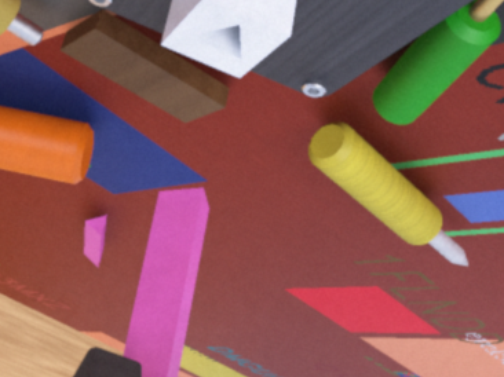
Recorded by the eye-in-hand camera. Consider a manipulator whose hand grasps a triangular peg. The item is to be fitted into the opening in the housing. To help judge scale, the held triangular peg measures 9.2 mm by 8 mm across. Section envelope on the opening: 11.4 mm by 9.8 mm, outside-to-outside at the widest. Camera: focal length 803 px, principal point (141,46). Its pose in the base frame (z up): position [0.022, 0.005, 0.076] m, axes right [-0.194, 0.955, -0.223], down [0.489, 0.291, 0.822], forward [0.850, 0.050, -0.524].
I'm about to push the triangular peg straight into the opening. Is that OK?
No. Tilt the triangular peg's tail end 2.6 deg towards the camera, pivoting on its tip. Then guide it straight in.
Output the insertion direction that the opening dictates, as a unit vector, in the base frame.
[0.00, 0.00, -1.00]
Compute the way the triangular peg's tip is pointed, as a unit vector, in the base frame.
[-0.04, -0.02, -1.00]
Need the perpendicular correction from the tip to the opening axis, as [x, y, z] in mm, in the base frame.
[0.0, 0.0, 0.0]
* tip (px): (190,196)
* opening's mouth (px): (223,40)
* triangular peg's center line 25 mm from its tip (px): (159,352)
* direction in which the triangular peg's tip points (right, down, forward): [0.22, -0.85, 0.49]
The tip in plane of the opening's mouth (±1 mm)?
no
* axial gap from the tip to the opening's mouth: 31.3 mm
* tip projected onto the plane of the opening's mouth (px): (222,40)
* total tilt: 2.6 deg
